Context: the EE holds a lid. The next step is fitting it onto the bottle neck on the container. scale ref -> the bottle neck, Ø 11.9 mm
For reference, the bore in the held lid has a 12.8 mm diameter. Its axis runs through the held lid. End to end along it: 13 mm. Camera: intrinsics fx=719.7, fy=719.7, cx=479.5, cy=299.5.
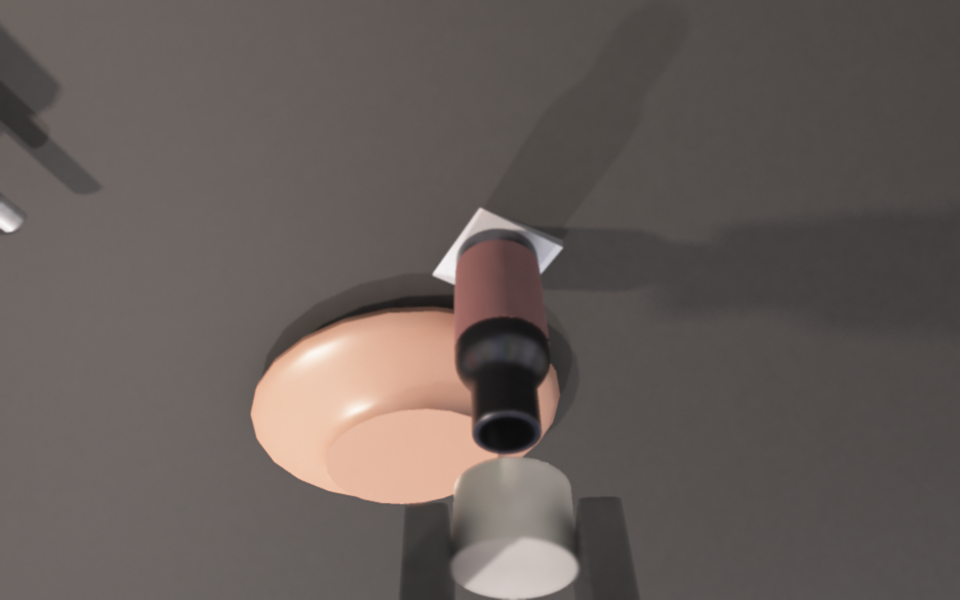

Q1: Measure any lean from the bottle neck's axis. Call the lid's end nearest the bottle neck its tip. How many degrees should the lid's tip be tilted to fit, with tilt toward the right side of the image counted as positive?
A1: -2°
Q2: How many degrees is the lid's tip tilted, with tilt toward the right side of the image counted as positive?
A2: 2°
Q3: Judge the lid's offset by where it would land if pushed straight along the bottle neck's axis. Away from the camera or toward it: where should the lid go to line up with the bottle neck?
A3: Away from it
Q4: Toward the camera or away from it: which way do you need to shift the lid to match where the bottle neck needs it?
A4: Away
